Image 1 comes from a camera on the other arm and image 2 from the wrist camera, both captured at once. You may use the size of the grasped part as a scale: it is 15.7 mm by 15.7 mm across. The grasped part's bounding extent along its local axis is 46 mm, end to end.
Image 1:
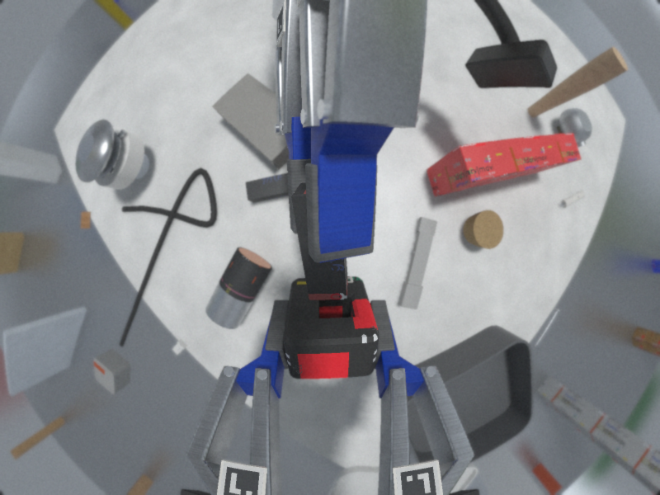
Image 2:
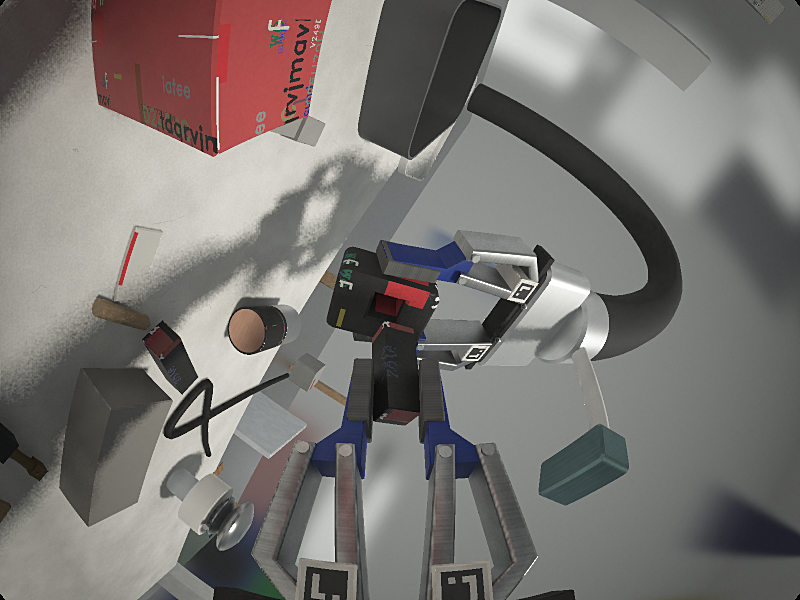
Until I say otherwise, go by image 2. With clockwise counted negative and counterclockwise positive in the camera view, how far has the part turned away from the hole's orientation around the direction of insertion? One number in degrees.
-7°
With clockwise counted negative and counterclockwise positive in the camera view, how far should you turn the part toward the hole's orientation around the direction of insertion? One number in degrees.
+7°
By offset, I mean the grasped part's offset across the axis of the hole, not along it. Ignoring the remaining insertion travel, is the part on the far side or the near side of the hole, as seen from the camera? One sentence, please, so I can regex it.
It is on the far side.
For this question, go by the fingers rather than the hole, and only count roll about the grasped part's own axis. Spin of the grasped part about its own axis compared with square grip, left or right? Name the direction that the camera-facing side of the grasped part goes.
Right
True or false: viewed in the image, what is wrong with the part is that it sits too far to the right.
True
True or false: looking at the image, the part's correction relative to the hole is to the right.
False
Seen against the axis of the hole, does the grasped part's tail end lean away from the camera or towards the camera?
Away
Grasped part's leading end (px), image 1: (329, 288)
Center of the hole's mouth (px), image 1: (336, 305)
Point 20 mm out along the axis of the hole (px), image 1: (336, 268)
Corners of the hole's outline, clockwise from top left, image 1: (318, 295), (351, 294), (355, 314), (318, 316)
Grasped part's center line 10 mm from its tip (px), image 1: (327, 269)
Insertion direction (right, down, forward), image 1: [0.01, 0.92, 0.40]
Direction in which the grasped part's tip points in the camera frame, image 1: [0.09, 0.87, 0.49]
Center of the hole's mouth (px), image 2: (385, 310)
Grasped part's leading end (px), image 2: (392, 333)
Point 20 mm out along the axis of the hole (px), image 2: (384, 337)
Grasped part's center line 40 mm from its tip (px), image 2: (396, 405)
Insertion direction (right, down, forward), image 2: [0.00, -0.62, 0.78]
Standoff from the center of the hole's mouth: 12.7 mm
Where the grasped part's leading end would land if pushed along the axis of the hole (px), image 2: (392, 316)
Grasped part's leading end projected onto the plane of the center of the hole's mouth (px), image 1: (329, 311)
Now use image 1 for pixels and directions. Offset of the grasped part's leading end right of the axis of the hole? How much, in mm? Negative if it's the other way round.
-2.9
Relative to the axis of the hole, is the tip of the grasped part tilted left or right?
Right
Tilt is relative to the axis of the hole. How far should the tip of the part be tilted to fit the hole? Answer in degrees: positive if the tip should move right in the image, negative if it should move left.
-5°
